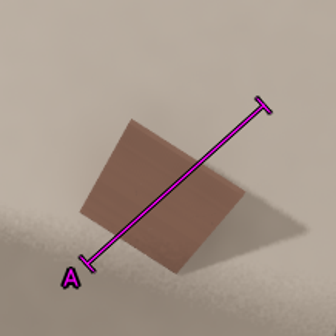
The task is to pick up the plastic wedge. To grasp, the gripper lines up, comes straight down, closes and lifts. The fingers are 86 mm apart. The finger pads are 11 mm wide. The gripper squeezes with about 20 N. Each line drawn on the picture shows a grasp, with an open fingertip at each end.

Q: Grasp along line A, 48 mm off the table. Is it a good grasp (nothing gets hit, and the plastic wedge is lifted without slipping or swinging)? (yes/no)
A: no
